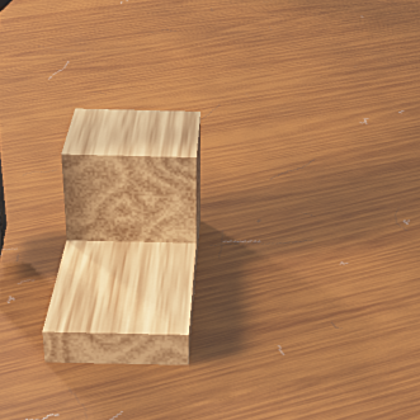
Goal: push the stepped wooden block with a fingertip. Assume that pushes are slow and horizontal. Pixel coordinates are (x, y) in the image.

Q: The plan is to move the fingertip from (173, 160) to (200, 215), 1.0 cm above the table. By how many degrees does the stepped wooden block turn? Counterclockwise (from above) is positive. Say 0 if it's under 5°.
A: -24
